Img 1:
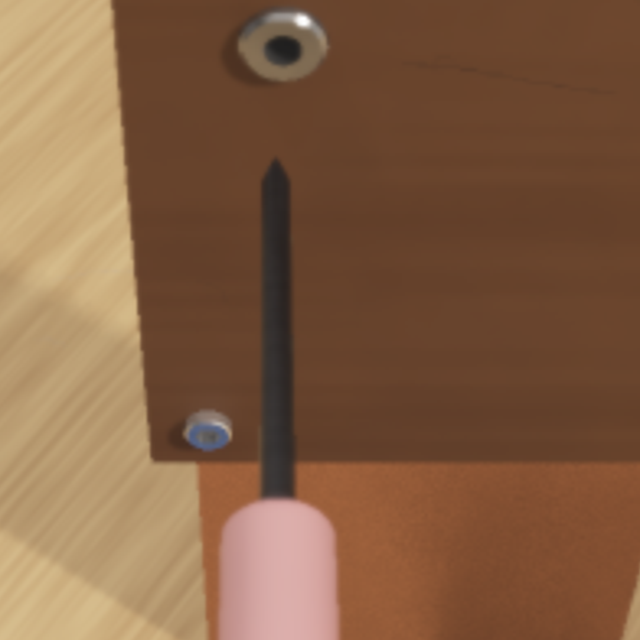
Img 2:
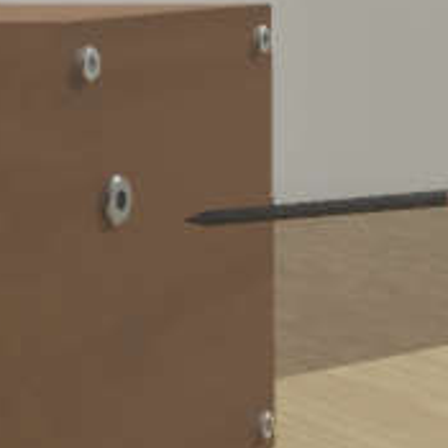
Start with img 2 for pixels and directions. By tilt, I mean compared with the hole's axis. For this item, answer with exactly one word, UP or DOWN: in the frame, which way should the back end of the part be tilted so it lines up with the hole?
DOWN

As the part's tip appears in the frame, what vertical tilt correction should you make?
Tip tilted up

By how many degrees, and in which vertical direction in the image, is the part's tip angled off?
8° down

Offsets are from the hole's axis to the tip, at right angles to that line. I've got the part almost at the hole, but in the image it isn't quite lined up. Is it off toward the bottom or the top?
bottom

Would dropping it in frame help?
No

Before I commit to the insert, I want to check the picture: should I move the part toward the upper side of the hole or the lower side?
Move it toward the upper side in the picture.
